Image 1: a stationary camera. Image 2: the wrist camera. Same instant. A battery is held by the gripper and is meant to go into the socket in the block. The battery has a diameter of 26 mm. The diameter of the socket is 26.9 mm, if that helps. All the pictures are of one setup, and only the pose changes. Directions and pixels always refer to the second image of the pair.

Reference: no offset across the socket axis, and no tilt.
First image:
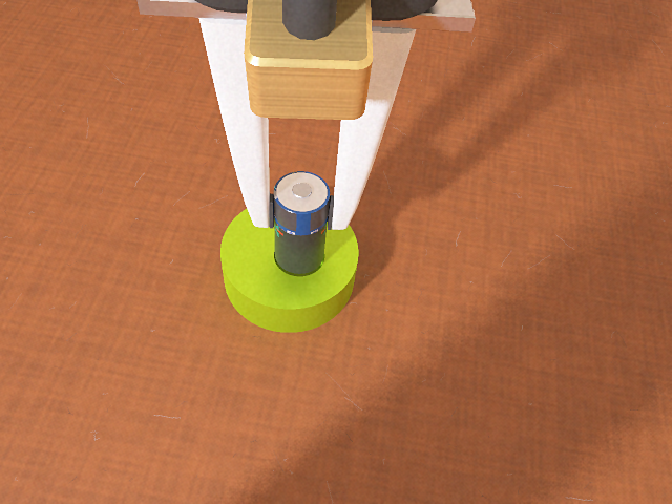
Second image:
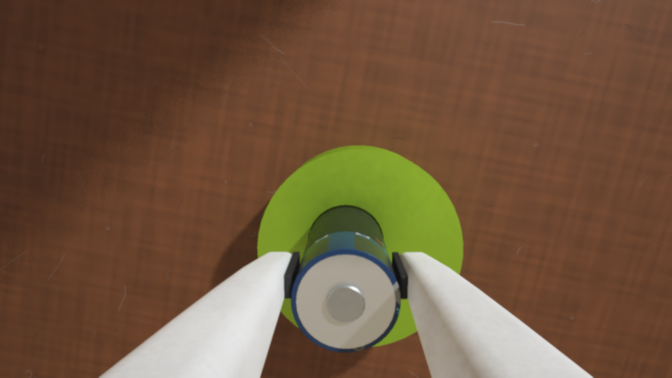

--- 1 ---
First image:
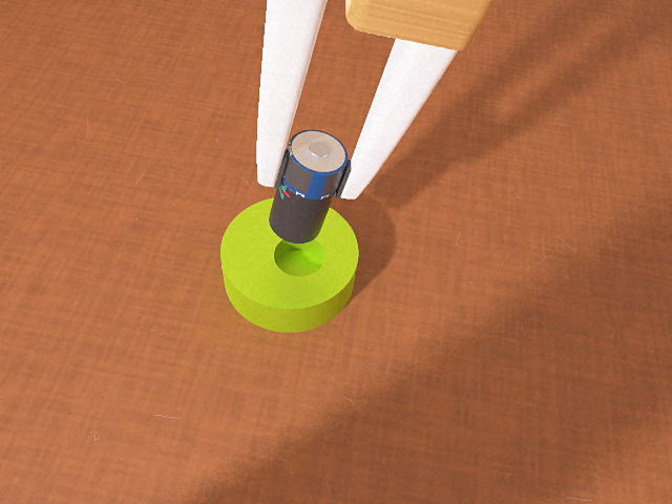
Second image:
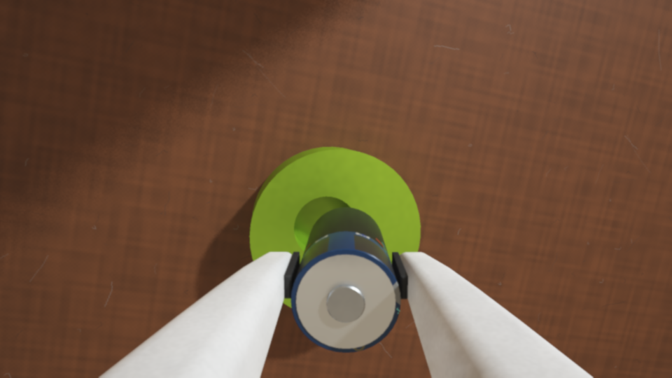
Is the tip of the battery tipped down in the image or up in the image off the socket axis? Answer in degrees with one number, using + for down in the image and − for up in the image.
-1

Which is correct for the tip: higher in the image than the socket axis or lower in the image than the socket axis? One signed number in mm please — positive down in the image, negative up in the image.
-1.5

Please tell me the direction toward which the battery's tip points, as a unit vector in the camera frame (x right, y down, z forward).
[0.02, -0.16, 0.99]

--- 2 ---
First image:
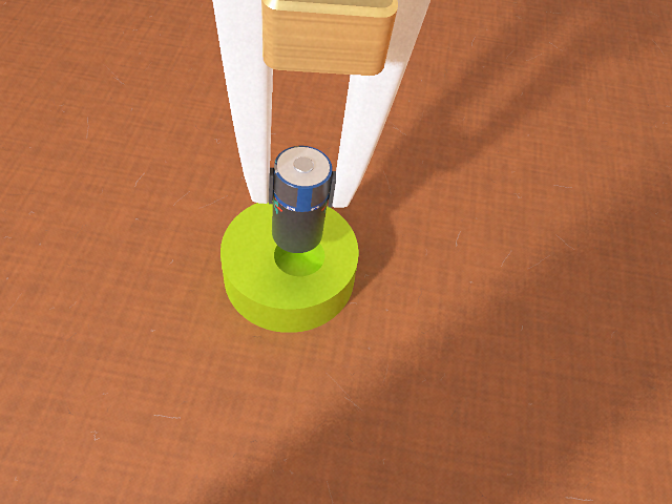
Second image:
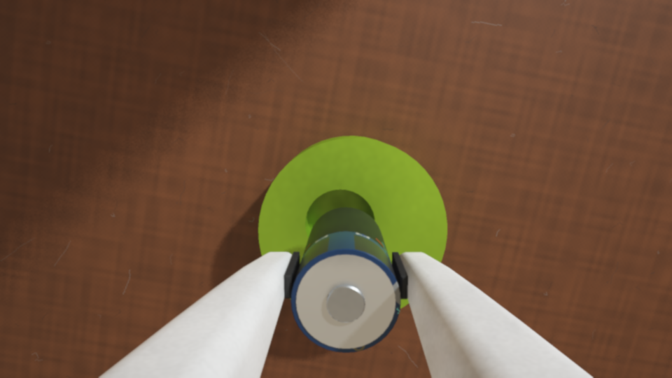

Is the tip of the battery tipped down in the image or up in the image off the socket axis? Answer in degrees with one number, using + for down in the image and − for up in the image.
0

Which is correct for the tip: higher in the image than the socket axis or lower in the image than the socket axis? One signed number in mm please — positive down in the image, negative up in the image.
3.3

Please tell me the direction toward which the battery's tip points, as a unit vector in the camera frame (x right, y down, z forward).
[0.02, -0.16, 0.99]
